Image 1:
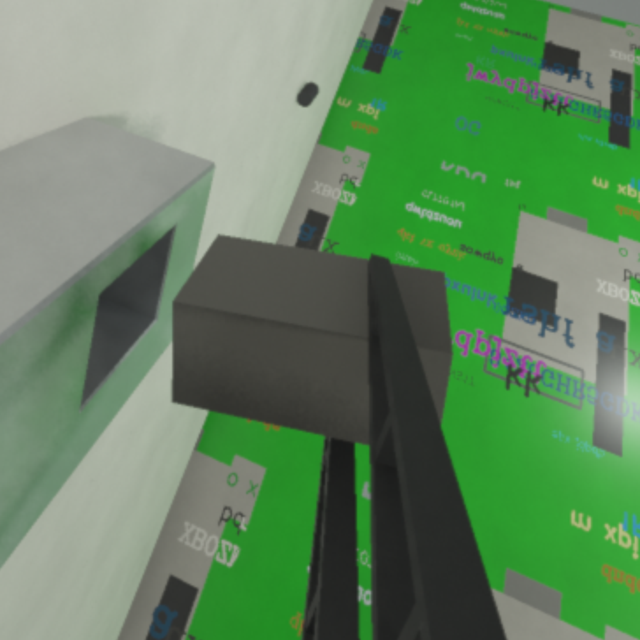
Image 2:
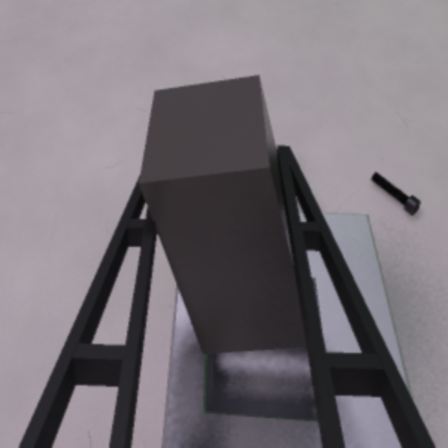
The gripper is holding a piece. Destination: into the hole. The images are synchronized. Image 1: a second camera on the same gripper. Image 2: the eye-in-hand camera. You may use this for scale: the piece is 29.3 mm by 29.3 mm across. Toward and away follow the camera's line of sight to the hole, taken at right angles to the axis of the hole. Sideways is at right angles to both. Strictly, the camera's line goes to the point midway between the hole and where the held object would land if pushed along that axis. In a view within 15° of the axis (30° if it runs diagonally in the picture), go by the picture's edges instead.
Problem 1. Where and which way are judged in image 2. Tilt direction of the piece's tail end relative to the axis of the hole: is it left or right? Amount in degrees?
10° left
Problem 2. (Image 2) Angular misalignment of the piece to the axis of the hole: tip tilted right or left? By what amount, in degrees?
10° right
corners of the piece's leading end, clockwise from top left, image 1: [218, 234], [215, 320], [171, 402], [172, 301]
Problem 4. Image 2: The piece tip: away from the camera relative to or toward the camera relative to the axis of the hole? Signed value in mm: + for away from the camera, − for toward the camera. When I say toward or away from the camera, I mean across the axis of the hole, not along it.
+4.7
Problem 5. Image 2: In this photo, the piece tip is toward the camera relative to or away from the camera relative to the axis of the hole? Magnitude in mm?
4.7 mm away
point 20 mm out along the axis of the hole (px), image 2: [263, 302]
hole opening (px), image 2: [264, 339]
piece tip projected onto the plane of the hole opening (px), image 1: [144, 290]
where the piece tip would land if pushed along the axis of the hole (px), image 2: [254, 319]
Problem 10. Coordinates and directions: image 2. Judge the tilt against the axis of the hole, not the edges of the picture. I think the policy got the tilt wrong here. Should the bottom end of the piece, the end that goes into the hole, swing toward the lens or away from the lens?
away
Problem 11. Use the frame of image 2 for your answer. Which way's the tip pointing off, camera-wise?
Toward the camera.
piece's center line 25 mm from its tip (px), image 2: [236, 232]
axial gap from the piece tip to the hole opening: 15.9 mm
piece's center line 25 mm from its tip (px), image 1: [287, 329]
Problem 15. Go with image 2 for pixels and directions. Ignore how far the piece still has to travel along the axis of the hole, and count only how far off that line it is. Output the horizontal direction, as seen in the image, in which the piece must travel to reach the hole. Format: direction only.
right
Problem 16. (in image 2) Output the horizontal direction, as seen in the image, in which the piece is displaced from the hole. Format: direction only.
left
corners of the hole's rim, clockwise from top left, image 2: [210, 275], [313, 279], [332, 419], [205, 410]
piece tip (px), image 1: [196, 311]
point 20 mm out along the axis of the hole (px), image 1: [200, 337]
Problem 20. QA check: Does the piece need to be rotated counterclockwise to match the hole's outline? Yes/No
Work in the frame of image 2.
No
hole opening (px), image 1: [132, 309]
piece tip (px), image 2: [253, 290]
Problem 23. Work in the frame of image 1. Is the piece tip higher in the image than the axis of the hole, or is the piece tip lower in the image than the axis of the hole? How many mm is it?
5.2 mm higher
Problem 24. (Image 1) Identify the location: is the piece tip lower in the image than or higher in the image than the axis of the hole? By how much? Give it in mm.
5.2 mm higher
